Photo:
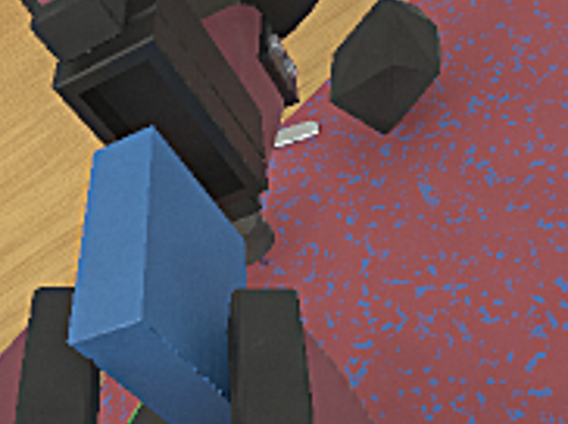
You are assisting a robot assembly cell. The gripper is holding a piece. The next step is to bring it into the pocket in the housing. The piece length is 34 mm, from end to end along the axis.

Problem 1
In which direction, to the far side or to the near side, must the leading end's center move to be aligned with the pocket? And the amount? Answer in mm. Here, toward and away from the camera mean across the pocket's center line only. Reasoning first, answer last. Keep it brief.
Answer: Leading end at (173, 197), pocket at (167, 143)
Gap along the axis ≈ 9.5 mm
Pushed straight in, it lands at (174, 156)
Its miss has a component of 12.7 px to the far side
Scale that way ≈ 4.42 px/mm
Offset = 12.7 / 4.42 = 2.9 mm
Answer: 2.9 mm to the near side
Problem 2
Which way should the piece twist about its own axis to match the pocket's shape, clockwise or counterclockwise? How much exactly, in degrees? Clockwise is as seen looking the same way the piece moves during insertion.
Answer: 1° counterclockwise
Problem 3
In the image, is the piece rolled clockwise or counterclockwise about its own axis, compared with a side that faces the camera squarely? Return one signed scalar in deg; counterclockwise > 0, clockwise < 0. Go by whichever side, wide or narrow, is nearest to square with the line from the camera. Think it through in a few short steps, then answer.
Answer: Across its leading end, its midline runs from (145, 208) to (201, 185)
Square to the camera, that would run from (140, 196) to (205, 198)
So it's rolled about 32° counterclockwise
Answer: 32
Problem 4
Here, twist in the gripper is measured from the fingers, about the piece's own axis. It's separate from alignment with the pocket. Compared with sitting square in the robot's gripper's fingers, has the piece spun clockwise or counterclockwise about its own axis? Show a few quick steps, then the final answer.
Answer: Across its leading end, its midline runs from (145, 208) to (201, 185)
Square in the fingers, that would run from (140, 196) to (205, 197)
So it's rolled about 31° counterclockwise
Answer: Counterclockwise
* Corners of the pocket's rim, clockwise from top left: (77, 94), (147, 59), (246, 187), (182, 213)
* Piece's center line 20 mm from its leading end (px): (170, 299)
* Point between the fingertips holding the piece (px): (165, 312)
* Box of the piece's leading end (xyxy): [93, 124, 243, 257]
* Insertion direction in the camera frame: [0.01, -0.72, 0.70]
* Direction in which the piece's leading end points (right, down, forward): [0.01, -0.72, 0.70]
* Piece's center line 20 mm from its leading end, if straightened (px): (170, 299)
